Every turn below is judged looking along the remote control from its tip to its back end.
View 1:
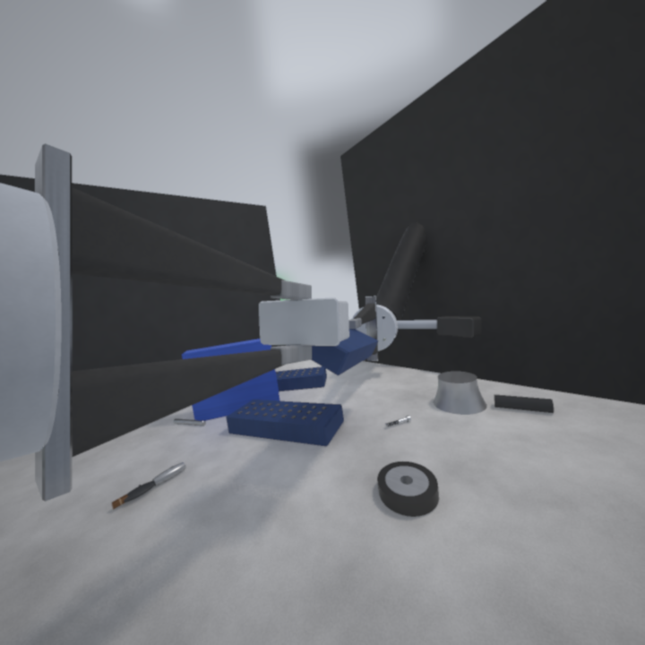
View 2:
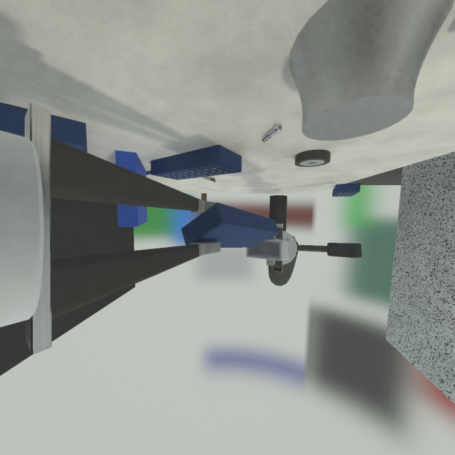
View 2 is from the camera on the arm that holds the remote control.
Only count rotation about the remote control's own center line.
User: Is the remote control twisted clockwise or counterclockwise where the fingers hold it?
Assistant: clockwise

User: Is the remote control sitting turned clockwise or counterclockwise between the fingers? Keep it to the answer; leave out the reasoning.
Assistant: clockwise

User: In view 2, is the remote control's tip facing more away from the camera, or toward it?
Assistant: away

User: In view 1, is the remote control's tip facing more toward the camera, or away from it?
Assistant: toward
